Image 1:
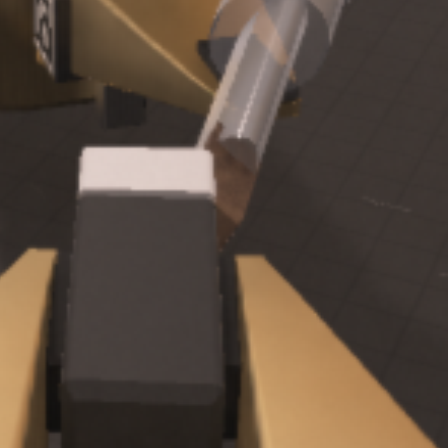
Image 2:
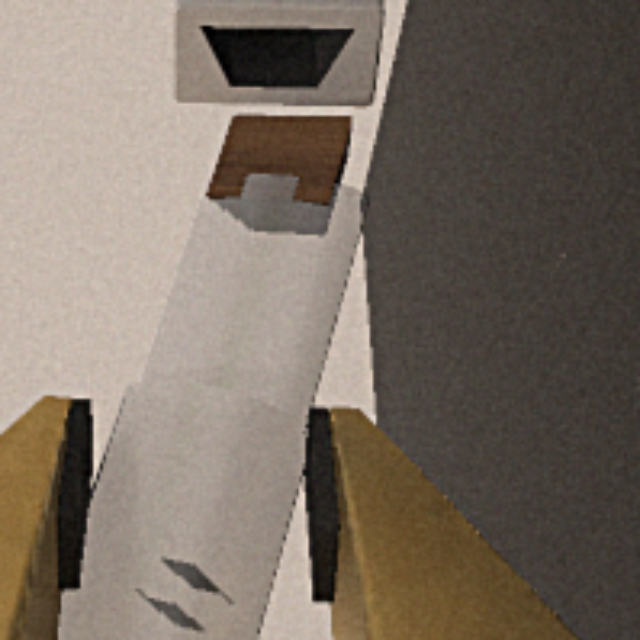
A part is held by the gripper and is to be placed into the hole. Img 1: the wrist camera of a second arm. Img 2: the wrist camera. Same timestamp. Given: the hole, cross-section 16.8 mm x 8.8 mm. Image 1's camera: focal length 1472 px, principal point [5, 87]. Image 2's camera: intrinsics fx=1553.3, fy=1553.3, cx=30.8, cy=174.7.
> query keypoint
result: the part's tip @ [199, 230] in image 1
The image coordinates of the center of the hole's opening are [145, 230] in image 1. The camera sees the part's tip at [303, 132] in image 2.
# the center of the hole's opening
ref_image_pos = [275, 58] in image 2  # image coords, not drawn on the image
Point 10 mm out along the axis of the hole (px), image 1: [146, 183]
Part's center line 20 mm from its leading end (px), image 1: [240, 117]
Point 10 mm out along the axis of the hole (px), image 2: [276, 119]
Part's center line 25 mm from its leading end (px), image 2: [242, 330]
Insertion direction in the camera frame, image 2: [0.10, -0.70, 0.70]
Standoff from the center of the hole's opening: 0.5 cm
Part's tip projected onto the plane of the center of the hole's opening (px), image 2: [302, 102]
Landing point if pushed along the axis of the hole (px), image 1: [200, 255]
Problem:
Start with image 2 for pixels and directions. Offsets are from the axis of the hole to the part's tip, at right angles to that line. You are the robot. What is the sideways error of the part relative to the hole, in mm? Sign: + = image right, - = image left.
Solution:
+3 mm
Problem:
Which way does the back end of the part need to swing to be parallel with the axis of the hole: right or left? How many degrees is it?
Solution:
15.8° right
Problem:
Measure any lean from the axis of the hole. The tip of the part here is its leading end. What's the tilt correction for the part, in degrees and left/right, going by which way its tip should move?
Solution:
15.8° left
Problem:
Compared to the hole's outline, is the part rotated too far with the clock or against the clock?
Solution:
against
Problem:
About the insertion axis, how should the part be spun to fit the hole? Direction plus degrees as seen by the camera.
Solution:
CW 21.4°
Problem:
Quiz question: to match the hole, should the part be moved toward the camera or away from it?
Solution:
Toward it
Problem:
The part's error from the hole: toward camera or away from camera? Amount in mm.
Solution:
Away from camera, 7 mm.
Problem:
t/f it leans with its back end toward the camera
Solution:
false
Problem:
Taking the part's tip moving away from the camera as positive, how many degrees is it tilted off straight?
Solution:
-15.3°
